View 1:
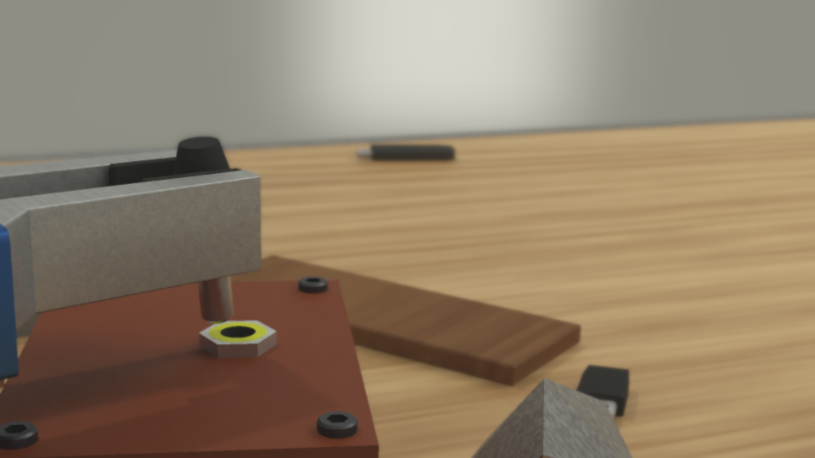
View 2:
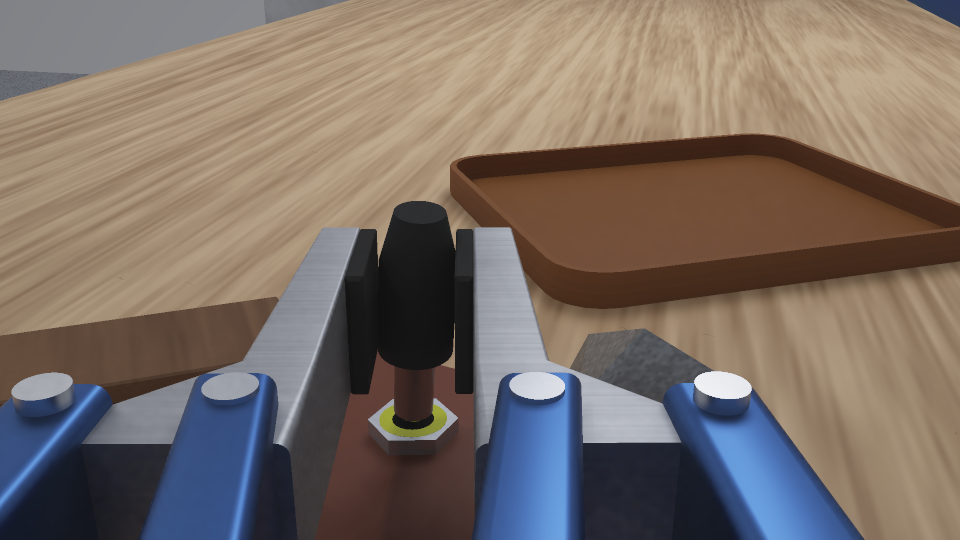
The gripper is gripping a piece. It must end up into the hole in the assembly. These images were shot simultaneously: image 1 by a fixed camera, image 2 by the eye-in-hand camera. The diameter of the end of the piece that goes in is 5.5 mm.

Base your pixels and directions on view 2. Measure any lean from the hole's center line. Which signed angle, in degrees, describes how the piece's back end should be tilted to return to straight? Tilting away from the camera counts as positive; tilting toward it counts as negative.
+7.1°
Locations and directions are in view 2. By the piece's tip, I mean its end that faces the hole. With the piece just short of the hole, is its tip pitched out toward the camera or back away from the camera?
Back away from the camera
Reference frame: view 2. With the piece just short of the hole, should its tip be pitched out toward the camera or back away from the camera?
Out toward the camera
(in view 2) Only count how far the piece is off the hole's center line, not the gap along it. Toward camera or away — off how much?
3.9 mm toward the camera.
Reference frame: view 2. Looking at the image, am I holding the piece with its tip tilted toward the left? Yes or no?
Yes
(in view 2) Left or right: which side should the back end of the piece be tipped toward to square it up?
Left
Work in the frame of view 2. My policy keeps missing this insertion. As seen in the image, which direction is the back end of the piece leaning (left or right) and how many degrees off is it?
Right, 2.8 degrees
